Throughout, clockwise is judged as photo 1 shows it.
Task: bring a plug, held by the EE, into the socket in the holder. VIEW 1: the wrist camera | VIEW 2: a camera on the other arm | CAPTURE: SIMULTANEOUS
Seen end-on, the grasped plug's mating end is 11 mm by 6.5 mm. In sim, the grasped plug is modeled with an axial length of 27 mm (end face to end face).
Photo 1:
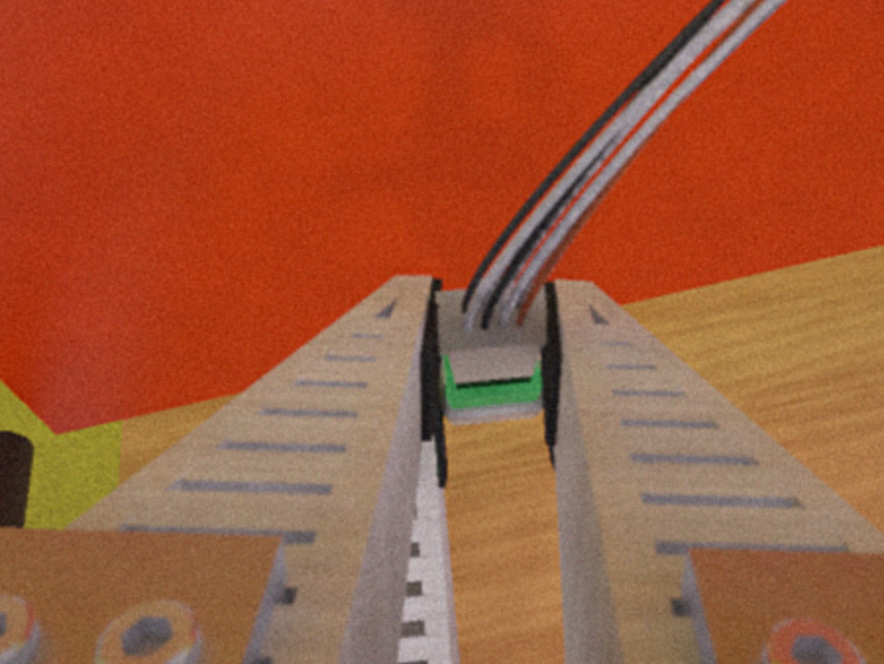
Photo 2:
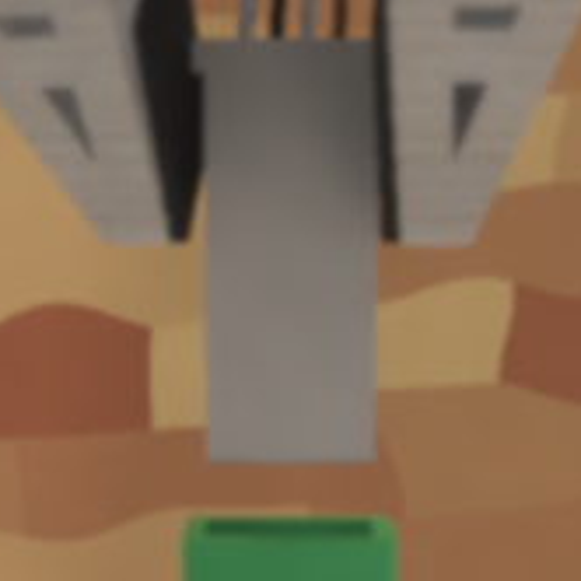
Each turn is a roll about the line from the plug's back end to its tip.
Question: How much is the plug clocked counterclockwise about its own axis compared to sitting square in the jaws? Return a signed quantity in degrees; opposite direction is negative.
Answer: 7

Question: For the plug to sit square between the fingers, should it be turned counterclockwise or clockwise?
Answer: Clockwise
